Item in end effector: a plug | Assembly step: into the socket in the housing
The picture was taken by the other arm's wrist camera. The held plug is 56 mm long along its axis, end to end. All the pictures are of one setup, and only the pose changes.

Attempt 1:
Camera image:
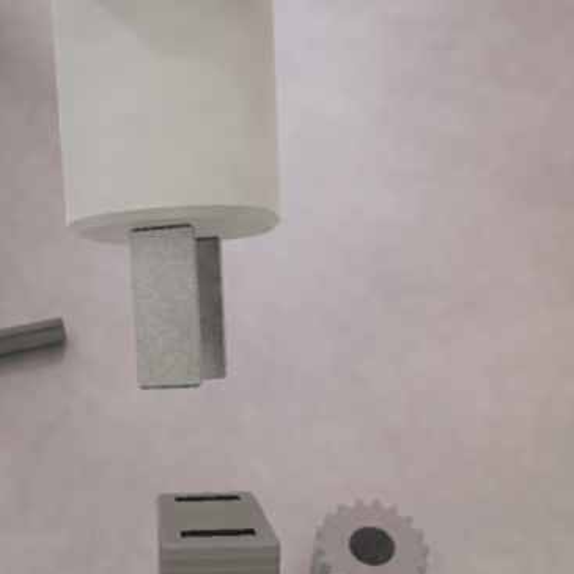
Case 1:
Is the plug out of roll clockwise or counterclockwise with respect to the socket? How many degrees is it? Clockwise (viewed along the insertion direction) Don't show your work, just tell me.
clockwise, 17 deg
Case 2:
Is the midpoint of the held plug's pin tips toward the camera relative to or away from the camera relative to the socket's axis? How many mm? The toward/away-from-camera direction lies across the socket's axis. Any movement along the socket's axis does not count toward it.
away, 7.7 mm
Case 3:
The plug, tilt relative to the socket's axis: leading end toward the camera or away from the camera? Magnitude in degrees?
toward, 3 deg
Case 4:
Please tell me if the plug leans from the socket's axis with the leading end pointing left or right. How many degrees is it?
right, 2 deg
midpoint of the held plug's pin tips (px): (186, 383)
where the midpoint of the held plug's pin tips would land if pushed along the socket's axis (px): (187, 495)
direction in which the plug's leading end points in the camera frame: [0.06, 0.99, 0.13]

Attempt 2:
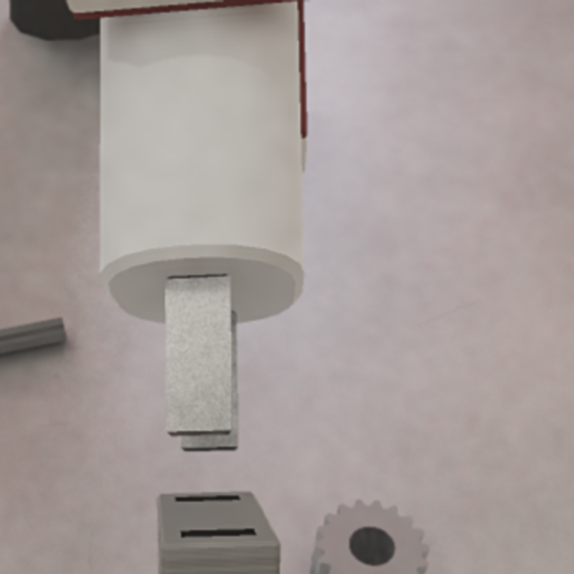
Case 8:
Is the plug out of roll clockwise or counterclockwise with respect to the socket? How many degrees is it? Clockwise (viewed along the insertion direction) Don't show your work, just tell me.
clockwise, 9 deg
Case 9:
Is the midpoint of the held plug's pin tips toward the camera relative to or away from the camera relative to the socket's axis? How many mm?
away, 3.4 mm
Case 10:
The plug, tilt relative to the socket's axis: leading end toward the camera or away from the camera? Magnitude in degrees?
toward, 18 deg
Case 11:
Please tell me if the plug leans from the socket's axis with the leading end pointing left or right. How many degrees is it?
0 deg
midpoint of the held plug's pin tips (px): (205, 444)
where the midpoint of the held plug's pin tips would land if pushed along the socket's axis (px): (205, 505)
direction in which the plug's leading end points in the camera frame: [0.00, 0.99, -0.12]

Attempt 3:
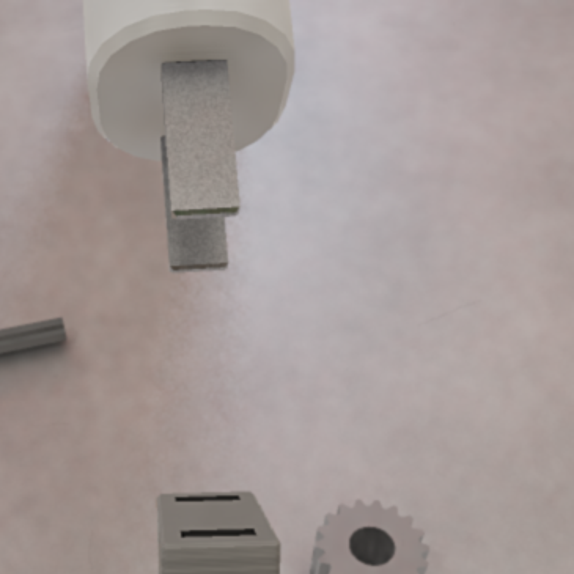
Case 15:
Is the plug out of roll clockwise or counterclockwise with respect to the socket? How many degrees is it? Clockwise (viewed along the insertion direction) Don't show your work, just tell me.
0 deg
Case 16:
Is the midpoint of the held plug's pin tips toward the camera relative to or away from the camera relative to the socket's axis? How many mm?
away, 4.4 mm
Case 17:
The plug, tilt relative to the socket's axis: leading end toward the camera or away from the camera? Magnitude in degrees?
toward, 22 deg
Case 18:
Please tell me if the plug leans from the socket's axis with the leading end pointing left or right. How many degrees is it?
right, 4 deg
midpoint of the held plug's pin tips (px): (202, 245)
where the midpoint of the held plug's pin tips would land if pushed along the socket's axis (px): (205, 503)
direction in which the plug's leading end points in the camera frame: [0.07, 0.98, -0.19]

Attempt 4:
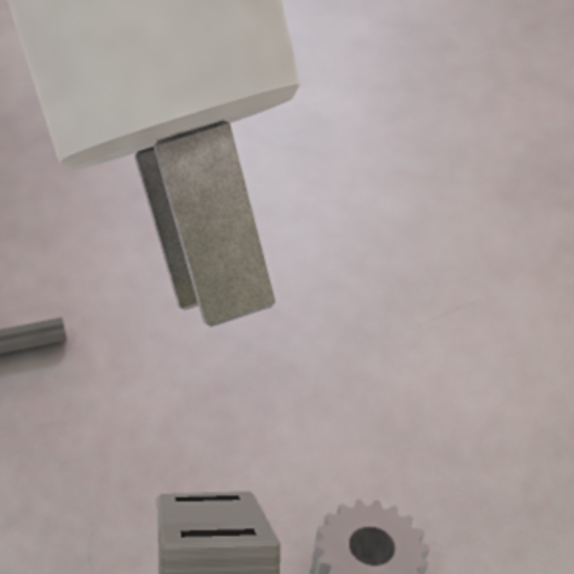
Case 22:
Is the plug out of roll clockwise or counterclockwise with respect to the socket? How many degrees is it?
counterclockwise, 7 deg
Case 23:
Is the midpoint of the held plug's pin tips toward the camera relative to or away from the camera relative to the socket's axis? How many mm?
toward, 1.7 mm
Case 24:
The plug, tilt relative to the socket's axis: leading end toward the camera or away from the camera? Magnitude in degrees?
away, 8 deg
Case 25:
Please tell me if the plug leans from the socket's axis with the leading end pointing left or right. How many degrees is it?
right, 15 deg
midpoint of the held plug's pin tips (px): (224, 308)
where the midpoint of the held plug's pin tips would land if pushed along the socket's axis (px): (225, 519)
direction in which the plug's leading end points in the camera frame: [0.28, 0.91, 0.30]
